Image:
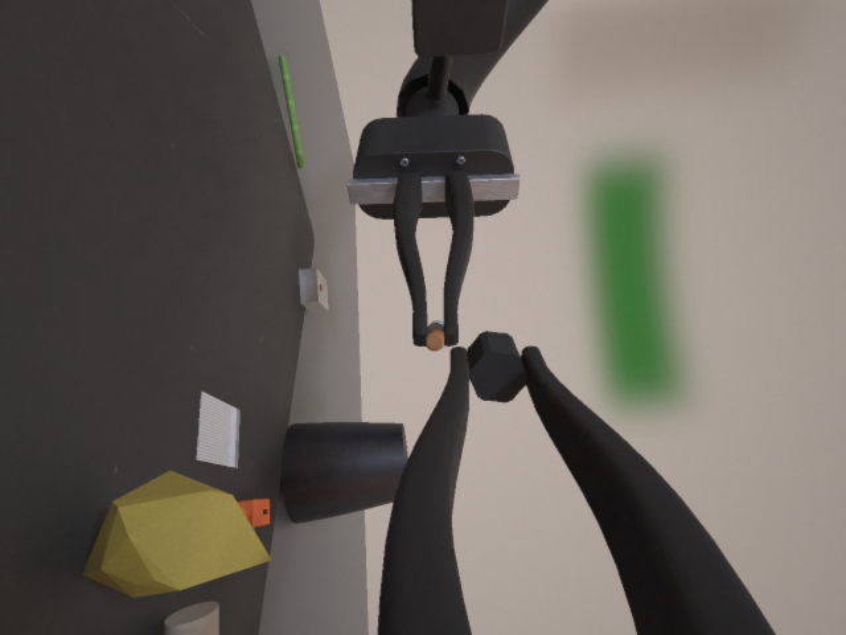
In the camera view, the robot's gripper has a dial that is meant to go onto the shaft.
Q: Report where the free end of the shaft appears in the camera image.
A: (434, 341)
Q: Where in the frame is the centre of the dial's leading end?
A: (492, 354)
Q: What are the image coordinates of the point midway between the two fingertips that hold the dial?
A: (493, 358)
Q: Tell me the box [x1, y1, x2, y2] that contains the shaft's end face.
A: [427, 334, 441, 349]
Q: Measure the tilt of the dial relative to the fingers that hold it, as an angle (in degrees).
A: 0
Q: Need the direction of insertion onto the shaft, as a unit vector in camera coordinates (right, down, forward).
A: [0.05, -0.01, 1.00]
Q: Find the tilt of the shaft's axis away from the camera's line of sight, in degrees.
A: 4
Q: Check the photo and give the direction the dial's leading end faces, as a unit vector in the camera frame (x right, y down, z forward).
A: [0.04, -0.33, 0.94]
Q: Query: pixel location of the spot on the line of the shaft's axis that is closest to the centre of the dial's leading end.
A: (434, 342)
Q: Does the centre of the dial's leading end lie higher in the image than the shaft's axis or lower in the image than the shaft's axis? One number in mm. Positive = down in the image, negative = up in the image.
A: 4.6
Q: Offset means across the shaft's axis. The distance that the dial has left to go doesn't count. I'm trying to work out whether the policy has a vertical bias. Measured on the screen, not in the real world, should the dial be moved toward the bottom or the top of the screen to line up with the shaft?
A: Top
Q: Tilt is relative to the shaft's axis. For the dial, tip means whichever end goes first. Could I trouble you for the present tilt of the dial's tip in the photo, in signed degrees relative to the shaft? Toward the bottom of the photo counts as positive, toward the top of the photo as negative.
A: -19°
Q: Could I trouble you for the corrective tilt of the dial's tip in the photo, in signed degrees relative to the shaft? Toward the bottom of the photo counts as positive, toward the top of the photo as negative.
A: +19°
